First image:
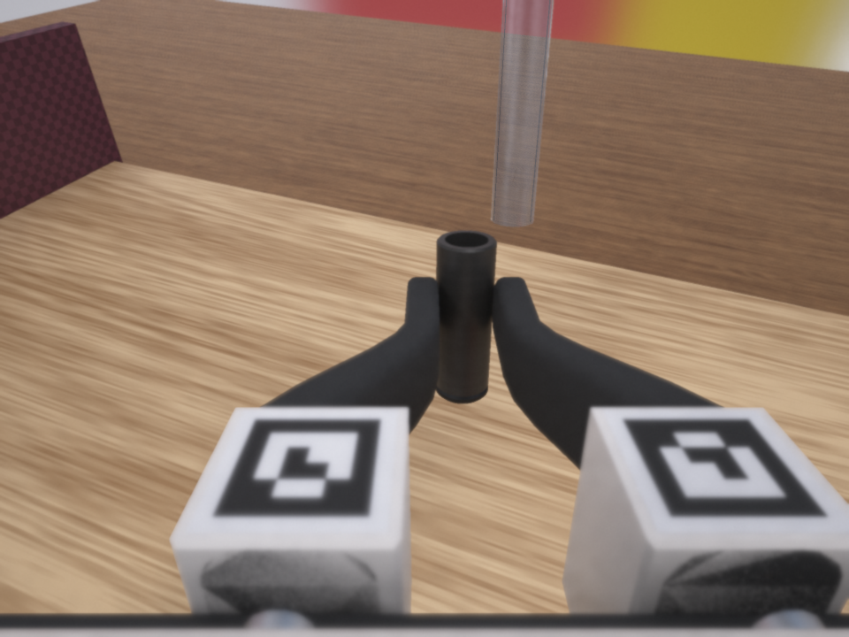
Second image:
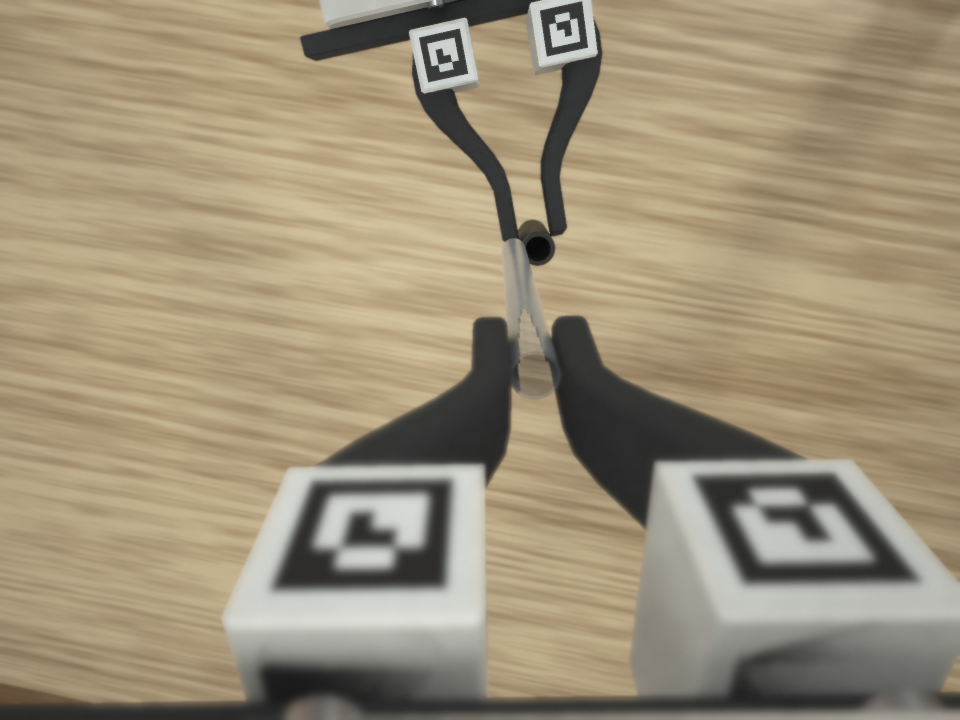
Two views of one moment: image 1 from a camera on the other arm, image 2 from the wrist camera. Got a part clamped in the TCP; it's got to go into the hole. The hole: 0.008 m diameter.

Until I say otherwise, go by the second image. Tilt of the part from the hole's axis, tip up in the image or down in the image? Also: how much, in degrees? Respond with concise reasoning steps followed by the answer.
Tip at (513, 250)
50 mm back along its center line: (519, 283)
If it were straight, that would be at (519, 283)
The difference has a component of 0.0 px down in the image
At about 4.14 px/mm, that's 0.0 / 4.14 = 0.0 mm
Its tail end leans asin(0.0 / 50) = 0° that way
Answer: 0°
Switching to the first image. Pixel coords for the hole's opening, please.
(466, 239)
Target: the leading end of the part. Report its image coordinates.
(512, 220)
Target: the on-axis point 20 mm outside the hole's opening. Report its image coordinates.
(470, 124)
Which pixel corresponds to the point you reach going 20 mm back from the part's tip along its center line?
(521, 98)
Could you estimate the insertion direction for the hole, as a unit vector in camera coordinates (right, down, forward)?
[0.00, 0.88, 0.47]
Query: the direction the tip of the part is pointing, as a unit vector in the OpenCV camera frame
[0.00, 0.88, 0.47]
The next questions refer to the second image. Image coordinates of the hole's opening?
(538, 248)
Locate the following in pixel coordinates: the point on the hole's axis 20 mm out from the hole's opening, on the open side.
(542, 259)
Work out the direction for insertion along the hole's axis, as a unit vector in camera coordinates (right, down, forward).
[0.02, -0.33, 0.94]
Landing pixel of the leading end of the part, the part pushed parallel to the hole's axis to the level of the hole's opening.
(513, 248)
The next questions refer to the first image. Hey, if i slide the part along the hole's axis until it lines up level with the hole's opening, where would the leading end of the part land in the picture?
(510, 242)
